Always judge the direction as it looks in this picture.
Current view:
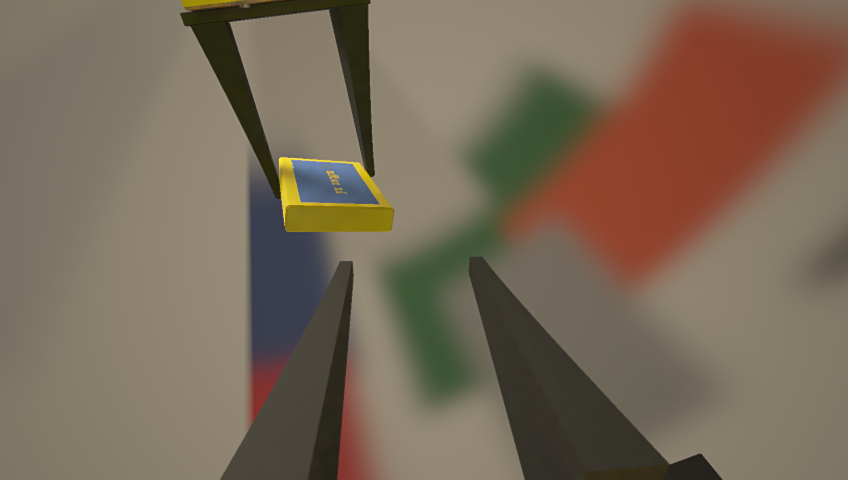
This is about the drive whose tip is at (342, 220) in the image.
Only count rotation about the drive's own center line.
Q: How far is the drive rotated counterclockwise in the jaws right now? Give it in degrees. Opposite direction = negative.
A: -17
